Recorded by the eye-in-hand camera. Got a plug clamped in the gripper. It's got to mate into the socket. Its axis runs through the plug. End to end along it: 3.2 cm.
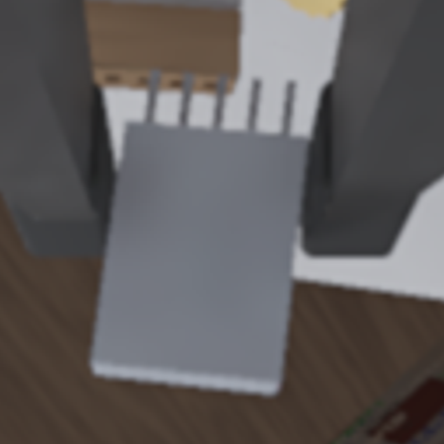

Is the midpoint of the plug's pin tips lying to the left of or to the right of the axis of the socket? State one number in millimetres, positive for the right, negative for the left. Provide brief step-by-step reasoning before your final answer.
Tip at [223, 77], socket at [146, 81]
Gap along the axis ≈ 0.7 mm
Pushed straight in, it lands at [223, 71]
Its miss has a component of 76.9 px to the right
Scale that way ≈ 9.57 px/mm
Offset = 76.9 / 9.57 = 8.0 mm
Answer: 8.0

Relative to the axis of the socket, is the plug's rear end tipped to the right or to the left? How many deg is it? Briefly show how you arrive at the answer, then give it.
Tip at [223, 77]
30 mm back along its center line: [187, 356]
If it were straight, that would be at [209, 361]
The difference has a component of 22.6 px to the left
At about 10.06 px/mm, that's 22.6 / 10.06 = 2.2 mm
Its rear end leans asin(2.2 / 30) = 4° that way, so its tip points to the right
Answer: Left, 4°

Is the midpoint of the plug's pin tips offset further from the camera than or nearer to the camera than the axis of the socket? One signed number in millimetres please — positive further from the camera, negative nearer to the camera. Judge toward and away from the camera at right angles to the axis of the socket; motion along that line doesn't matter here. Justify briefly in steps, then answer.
Tip at [223, 77], socket at [146, 81]
Gap along the axis ≈ 0.7 mm
Pushed straight in, it lands at [223, 71]
Its miss has a component of 12.6 px nearer to the camera
Scale that way ≈ 4.24 px/mm
Offset = 12.6 / 4.24 = 3.0 mm
Answer: -3.0

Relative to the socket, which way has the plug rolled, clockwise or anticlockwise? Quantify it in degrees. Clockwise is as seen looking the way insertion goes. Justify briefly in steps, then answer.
Across its tip, its midline runs from [150, 72] to [296, 83]
Matched to the socket, that would run from [151, 67] to [295, 88]
So it's rolled about 8° anticlockwise
Answer: Anticlockwise, 8°

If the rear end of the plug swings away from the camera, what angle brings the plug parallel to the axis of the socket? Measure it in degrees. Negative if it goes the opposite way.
2

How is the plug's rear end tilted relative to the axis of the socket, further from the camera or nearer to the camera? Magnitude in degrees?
Nearer, 2°
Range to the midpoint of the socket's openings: 14.3 cm
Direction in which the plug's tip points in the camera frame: [0.14, -0.98, 0.16]
